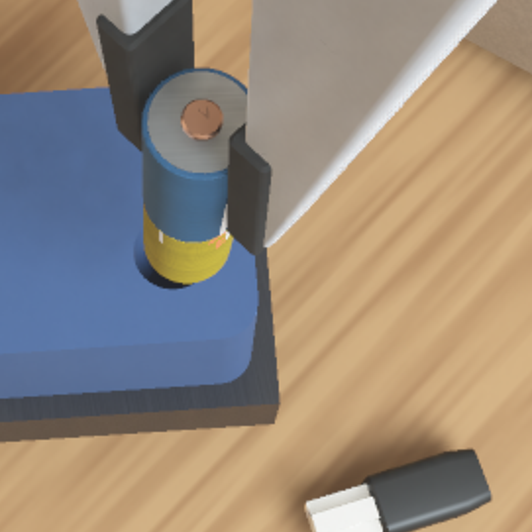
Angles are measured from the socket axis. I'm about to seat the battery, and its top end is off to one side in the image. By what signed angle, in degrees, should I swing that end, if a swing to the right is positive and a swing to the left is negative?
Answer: -3°
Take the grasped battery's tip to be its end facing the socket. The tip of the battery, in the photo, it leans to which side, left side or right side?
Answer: left
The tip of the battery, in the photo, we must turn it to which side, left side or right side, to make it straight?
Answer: right
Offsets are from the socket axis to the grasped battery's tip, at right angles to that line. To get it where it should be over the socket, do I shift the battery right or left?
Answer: left
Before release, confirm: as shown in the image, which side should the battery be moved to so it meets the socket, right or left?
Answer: Left
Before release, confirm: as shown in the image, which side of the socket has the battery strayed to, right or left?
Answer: Right
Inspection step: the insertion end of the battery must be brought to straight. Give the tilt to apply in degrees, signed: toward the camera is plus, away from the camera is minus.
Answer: 4°
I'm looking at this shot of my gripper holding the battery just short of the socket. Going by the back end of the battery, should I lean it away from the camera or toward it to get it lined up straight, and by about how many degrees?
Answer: Away from the camera, 4°
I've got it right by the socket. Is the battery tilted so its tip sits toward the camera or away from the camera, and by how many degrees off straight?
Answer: Tip away from the camera, 4°
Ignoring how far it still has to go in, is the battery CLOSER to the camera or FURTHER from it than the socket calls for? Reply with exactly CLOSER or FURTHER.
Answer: CLOSER
